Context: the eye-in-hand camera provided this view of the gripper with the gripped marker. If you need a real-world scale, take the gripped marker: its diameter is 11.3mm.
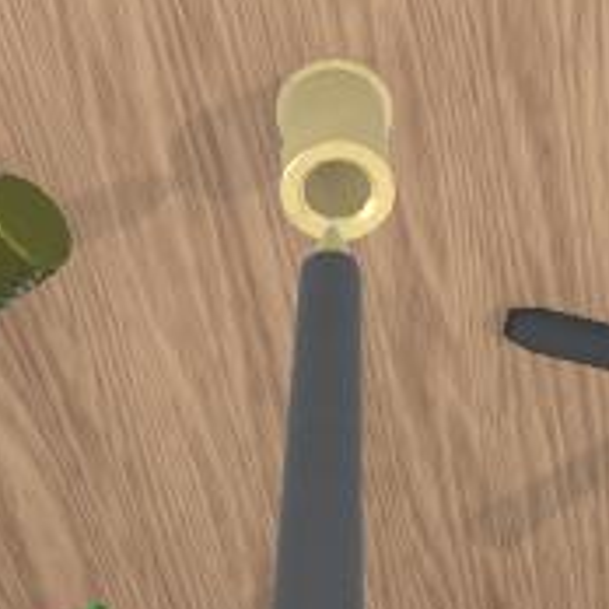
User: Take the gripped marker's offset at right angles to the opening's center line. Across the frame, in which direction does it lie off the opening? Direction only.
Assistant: left

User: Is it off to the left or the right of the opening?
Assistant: left

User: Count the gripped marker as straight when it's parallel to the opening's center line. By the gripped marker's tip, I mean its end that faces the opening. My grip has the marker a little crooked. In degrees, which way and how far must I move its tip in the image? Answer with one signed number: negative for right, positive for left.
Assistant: 2°

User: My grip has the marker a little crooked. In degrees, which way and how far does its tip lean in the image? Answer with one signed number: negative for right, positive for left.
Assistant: -2°

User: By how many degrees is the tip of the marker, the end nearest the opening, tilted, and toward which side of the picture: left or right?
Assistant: 2° to the right

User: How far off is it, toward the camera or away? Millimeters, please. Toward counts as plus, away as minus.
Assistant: -2.3 mm
